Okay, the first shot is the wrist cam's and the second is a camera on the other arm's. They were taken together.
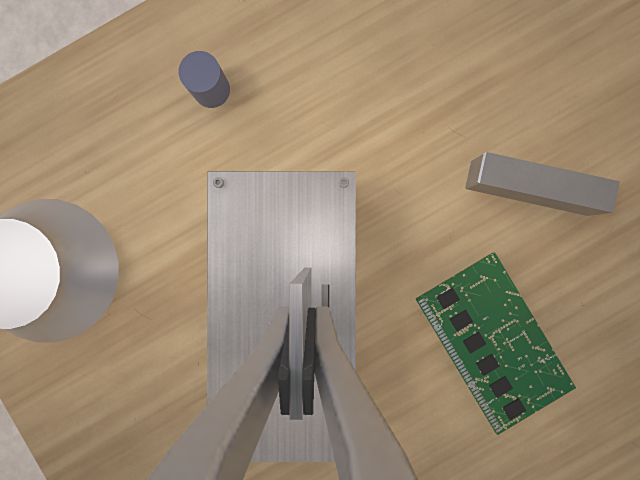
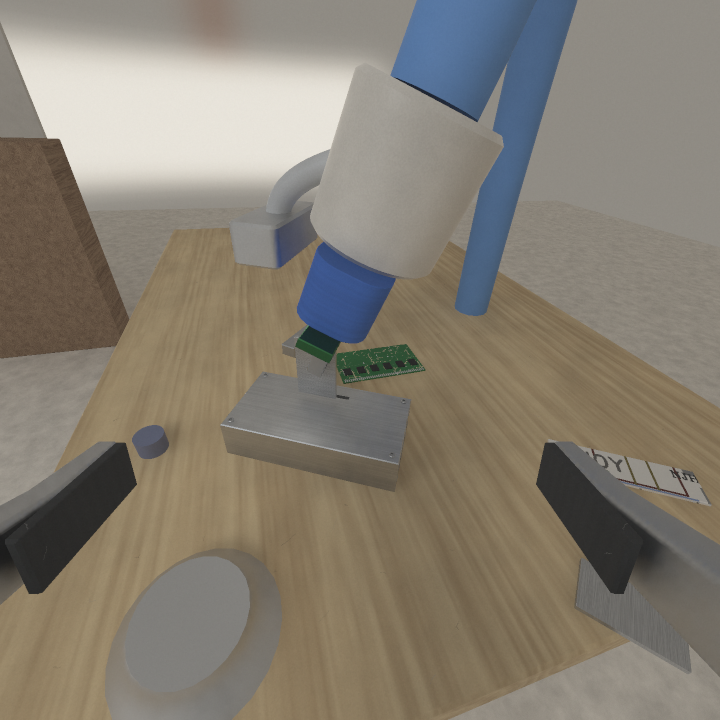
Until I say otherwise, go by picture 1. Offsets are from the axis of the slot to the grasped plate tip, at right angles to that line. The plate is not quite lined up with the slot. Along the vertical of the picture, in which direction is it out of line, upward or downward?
Upward
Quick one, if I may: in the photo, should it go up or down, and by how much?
Down, 8.0 mm
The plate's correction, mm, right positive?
7.4 mm
